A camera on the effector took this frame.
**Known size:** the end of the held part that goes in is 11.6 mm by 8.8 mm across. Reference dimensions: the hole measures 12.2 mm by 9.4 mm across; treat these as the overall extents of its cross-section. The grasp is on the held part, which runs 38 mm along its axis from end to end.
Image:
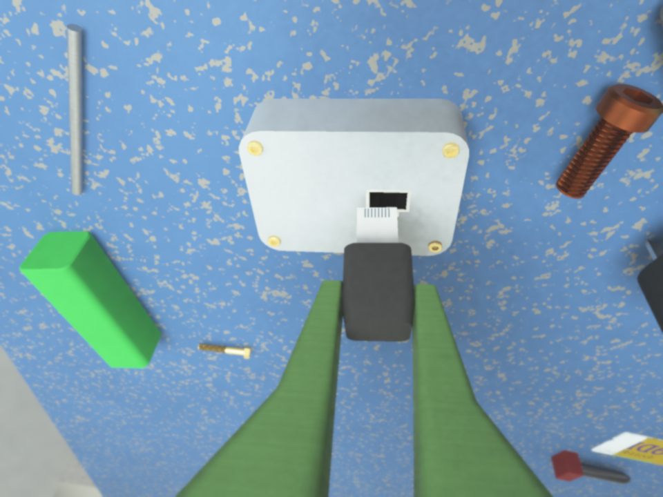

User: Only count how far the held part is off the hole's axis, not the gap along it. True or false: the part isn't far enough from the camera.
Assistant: True

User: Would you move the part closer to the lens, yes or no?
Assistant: No

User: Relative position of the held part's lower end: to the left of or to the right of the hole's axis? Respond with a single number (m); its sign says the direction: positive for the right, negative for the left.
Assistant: -0.003

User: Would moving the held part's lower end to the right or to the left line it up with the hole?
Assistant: right

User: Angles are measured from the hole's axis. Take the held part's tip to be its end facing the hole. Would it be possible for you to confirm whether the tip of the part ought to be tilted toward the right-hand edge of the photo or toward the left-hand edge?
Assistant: It ought to be tilted toward the right-hand edge.

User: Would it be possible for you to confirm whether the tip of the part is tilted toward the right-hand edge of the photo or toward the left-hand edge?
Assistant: It is tilted toward the left-hand edge.

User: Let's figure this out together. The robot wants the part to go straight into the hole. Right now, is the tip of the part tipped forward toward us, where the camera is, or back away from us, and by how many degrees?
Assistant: Forward toward us, 9 degrees.
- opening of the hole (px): [388, 200]
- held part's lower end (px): [376, 214]
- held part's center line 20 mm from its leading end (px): [377, 270]
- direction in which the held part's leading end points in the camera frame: [0.05, -0.82, 0.57]
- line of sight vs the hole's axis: 40°
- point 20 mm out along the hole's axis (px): [387, 244]
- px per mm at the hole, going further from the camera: 2.4
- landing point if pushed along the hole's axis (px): [377, 191]
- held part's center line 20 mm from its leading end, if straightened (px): [374, 263]
